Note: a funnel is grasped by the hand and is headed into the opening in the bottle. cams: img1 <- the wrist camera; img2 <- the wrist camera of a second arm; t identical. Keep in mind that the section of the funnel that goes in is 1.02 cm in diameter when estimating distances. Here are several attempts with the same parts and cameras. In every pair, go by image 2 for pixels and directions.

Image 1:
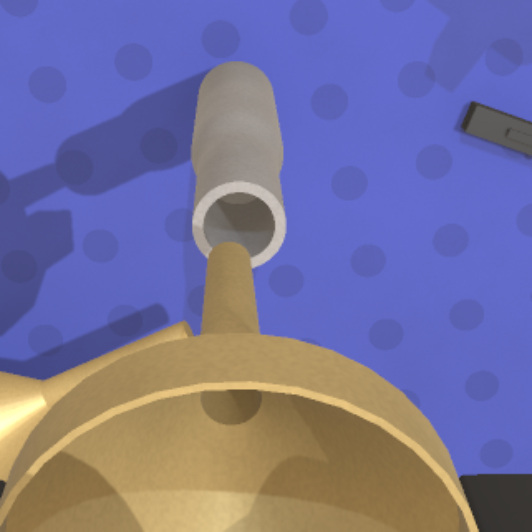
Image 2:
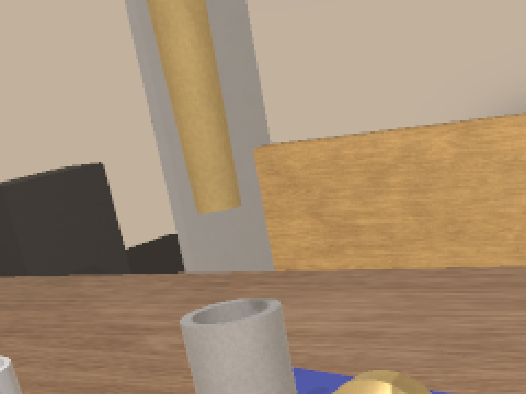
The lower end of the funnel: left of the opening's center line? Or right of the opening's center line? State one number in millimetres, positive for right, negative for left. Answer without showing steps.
+2
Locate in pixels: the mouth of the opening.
(230, 312)

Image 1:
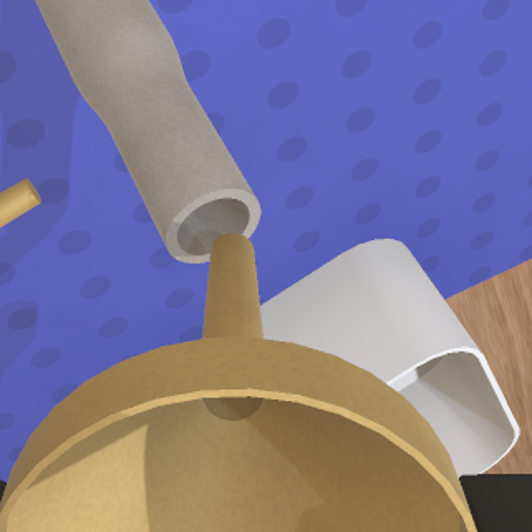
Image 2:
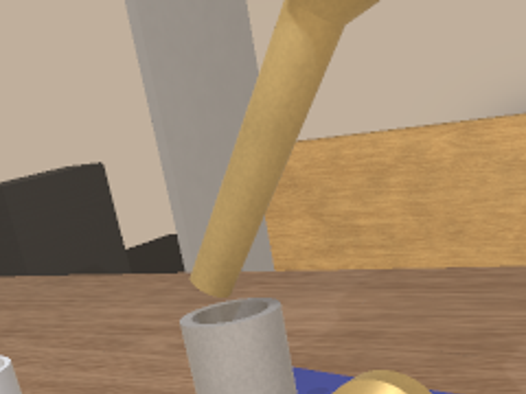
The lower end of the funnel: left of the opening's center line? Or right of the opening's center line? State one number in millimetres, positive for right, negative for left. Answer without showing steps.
-3
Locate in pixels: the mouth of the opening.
(230, 312)

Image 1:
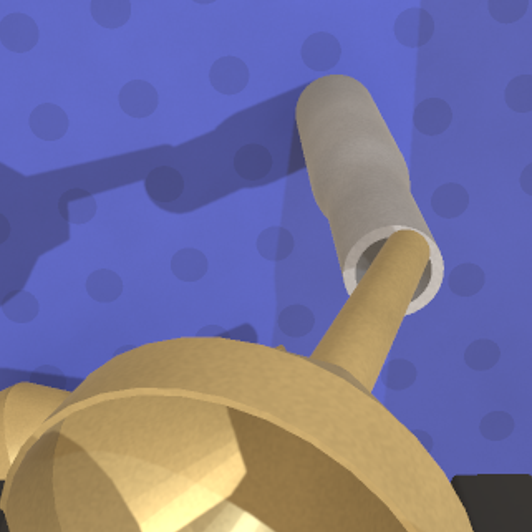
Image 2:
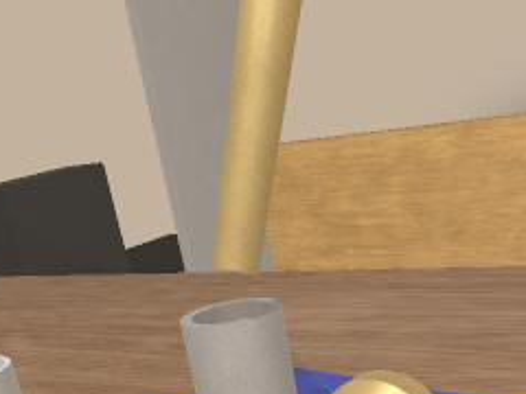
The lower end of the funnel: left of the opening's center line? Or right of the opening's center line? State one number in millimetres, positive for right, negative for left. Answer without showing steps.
+2
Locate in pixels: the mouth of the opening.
(230, 312)
